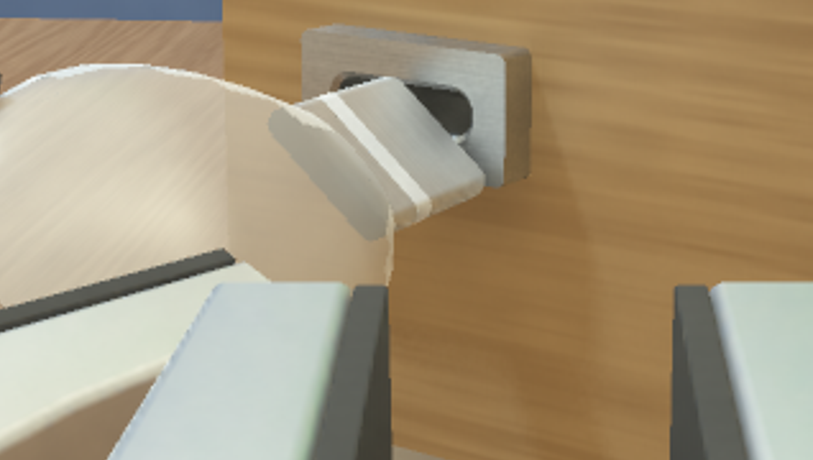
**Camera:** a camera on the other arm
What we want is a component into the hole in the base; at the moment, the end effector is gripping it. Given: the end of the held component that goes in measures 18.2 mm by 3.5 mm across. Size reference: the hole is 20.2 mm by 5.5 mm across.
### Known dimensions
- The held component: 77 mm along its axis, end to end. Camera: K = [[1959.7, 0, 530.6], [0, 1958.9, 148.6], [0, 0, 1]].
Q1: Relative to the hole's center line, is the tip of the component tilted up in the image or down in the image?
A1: up
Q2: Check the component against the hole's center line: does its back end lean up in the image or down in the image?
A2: down
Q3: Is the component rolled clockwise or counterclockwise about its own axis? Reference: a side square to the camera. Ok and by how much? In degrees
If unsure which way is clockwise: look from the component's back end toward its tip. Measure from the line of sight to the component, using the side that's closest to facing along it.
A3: counterclockwise, 25.5°
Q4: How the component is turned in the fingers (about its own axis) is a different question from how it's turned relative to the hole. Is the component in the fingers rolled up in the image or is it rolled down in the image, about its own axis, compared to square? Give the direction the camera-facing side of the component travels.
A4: down
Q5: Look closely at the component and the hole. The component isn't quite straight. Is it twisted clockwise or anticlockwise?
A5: clockwise
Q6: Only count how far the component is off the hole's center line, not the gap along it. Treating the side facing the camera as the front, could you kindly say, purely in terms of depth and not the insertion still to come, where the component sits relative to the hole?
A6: In front of it
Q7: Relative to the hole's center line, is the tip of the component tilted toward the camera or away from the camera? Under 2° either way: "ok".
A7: away
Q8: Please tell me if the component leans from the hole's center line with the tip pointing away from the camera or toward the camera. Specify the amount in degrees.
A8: away, 5.4°
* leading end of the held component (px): [433, 135]
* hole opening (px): [399, 107]
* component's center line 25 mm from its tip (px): [314, 179]
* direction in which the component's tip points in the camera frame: [0.47, -0.19, 0.86]
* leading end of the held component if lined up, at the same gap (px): [391, 109]
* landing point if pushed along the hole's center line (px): [441, 132]
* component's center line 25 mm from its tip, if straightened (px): [295, 175]
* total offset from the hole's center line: 6.6 mm
